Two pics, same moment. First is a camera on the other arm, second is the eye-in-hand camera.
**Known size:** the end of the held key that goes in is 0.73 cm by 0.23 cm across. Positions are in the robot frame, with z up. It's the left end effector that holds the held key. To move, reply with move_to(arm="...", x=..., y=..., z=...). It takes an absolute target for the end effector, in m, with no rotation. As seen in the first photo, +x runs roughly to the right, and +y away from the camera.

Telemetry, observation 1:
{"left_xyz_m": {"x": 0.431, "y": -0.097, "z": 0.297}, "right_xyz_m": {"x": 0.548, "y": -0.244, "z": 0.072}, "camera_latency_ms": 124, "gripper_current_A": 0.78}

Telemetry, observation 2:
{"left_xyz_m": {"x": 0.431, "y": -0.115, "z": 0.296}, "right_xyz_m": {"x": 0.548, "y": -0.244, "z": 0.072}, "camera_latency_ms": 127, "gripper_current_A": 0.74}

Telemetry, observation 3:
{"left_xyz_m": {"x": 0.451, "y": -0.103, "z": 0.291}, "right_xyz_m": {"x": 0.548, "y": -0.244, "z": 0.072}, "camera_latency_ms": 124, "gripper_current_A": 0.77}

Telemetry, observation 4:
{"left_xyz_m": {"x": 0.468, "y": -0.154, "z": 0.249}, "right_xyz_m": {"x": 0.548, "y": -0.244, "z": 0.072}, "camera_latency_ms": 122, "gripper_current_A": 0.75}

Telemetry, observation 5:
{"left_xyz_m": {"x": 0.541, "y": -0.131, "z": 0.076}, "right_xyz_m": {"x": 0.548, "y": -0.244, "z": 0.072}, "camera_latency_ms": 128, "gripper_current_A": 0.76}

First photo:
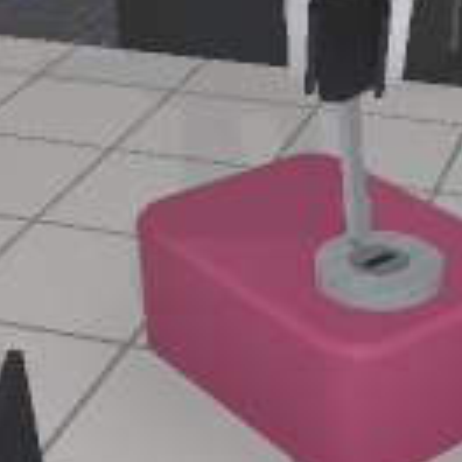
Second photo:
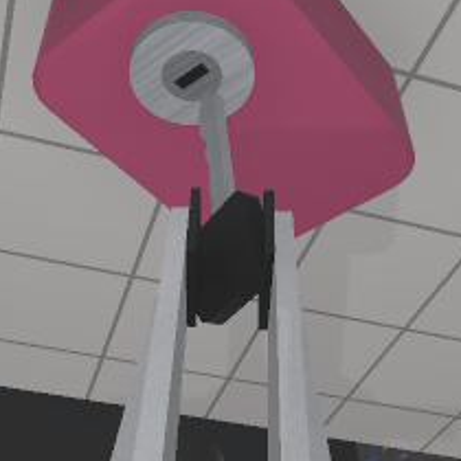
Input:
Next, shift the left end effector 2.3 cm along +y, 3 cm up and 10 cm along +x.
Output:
move_to(arm="left", x=0.641, y=-0.108, z=0.106)
